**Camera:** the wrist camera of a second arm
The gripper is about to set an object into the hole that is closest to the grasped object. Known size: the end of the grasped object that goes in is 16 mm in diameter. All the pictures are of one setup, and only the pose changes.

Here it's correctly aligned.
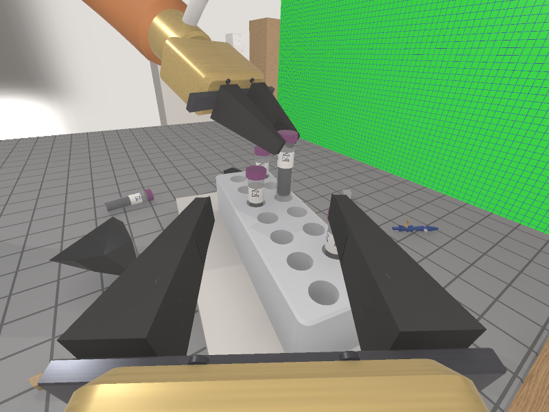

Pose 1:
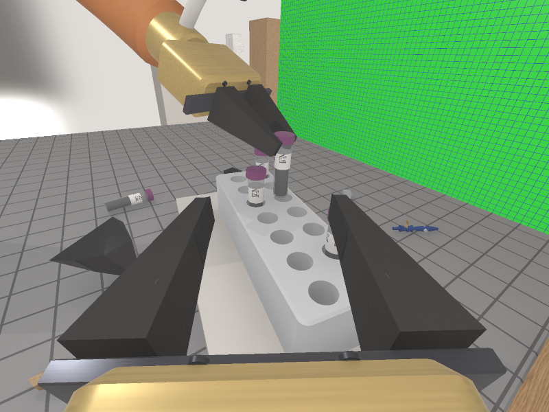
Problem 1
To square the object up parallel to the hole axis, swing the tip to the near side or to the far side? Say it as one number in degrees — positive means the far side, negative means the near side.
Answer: -2
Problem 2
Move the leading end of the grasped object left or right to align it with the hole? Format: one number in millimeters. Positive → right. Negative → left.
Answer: 3.2
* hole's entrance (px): (283, 197)
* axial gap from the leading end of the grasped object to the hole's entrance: 2.6 mm
